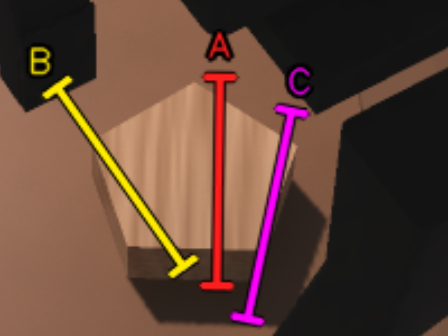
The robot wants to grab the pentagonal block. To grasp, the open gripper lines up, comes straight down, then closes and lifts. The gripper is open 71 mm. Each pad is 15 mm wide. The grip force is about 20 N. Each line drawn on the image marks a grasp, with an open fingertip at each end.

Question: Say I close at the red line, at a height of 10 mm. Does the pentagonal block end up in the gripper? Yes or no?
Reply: Yes
